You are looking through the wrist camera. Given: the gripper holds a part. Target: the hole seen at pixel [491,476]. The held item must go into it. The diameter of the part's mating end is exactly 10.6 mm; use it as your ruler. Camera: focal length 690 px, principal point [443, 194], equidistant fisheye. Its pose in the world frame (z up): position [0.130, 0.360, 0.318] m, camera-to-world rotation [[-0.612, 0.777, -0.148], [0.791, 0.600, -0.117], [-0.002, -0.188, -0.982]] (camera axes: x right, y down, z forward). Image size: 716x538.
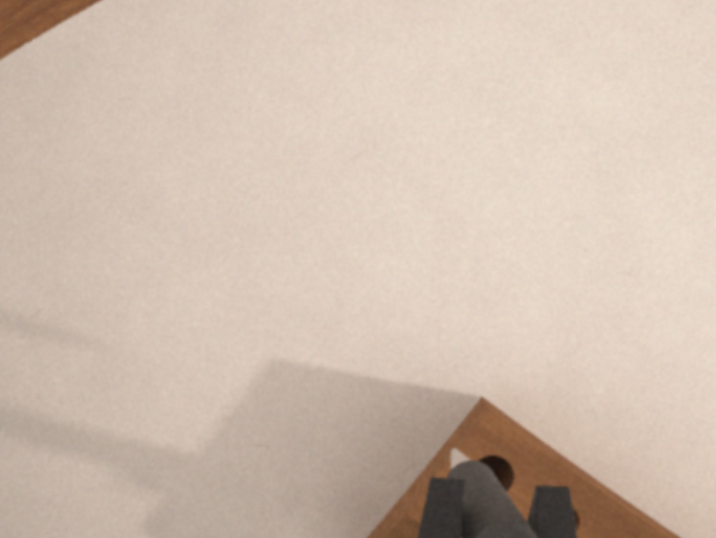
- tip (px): [454, 451]
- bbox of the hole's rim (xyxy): [469, 455, 514, 497]
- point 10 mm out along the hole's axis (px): [493, 482]
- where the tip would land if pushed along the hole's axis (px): [453, 436]
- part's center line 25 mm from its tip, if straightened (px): [455, 465]
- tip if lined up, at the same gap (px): [498, 496]
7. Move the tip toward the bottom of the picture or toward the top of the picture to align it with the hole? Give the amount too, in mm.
16.1 mm down
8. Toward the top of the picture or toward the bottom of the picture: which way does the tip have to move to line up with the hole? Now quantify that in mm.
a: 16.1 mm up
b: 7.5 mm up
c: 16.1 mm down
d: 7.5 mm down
c
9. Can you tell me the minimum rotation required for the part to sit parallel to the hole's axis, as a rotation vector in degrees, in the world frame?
[4, 2, 0]
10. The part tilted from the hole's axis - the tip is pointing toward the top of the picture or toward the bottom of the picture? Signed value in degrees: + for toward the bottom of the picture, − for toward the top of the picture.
-1
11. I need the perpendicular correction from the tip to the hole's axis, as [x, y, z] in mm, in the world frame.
[3.6, 21.7, 0.0]
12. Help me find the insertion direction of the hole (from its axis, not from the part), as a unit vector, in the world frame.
[0.00, 0.00, -1.00]
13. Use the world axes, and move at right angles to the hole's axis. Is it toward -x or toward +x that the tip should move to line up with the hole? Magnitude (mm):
3.6 mm +x
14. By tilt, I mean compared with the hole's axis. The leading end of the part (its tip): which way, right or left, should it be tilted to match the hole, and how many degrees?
Right, 5°
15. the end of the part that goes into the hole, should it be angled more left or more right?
right
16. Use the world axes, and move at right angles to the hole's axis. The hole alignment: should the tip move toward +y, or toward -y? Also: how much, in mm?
21.7 mm +y
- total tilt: 5°
